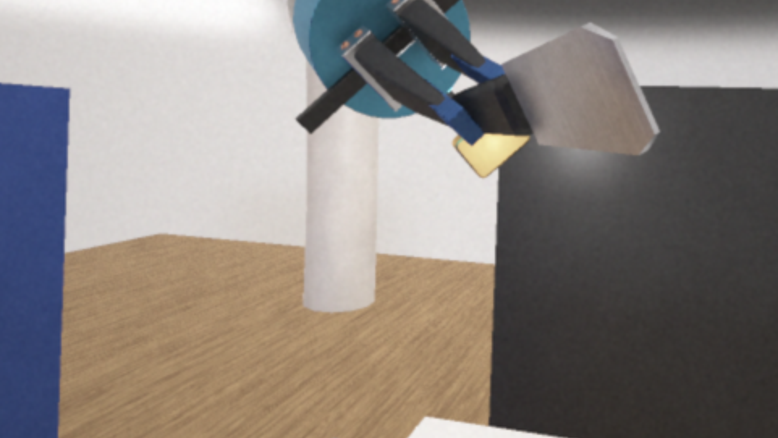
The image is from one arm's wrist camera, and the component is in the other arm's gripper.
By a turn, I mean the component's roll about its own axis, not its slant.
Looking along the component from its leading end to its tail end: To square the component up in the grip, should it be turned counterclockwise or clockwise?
Counterclockwise
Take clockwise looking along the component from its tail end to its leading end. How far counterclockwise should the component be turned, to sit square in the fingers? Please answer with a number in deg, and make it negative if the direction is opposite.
-17.2
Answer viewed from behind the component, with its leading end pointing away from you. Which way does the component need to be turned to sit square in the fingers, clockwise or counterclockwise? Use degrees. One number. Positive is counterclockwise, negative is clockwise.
-17.2
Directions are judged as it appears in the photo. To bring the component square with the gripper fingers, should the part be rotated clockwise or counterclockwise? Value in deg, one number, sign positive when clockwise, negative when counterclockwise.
-17.2
